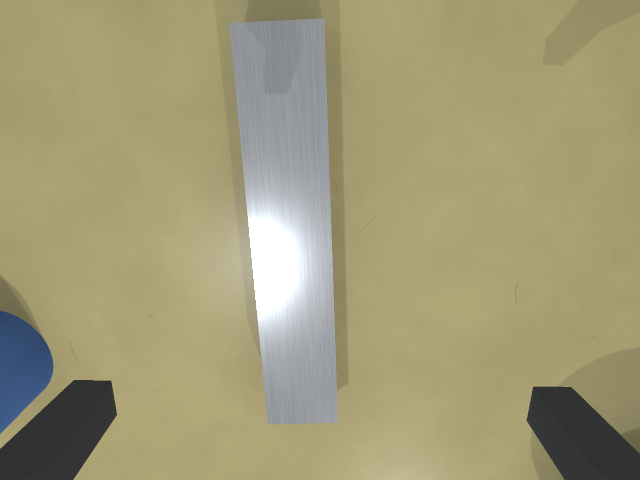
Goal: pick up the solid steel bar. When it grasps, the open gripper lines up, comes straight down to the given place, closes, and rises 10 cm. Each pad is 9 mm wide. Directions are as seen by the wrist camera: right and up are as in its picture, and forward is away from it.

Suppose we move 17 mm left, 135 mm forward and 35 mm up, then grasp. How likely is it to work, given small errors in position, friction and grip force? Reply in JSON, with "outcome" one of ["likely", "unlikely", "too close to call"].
{"outcome": "too close to call"}
